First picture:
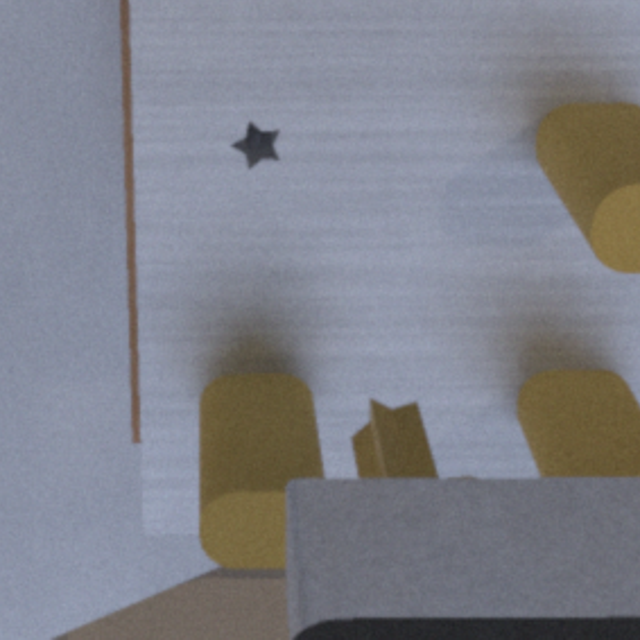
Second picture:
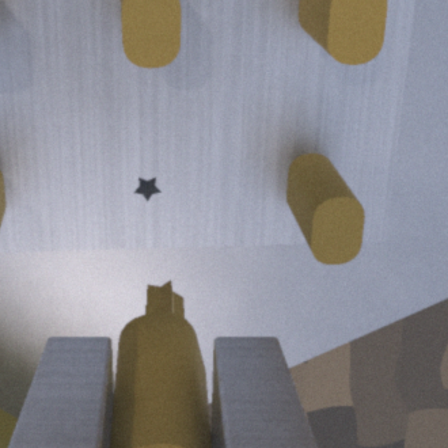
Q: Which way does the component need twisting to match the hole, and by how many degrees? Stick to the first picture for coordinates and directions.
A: Clockwise, 13.2°
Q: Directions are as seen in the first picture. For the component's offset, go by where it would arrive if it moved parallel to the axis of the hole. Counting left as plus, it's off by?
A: -7.2 mm
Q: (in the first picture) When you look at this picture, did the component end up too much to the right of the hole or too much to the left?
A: right
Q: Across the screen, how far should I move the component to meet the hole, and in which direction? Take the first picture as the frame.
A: 7.2 mm to the left
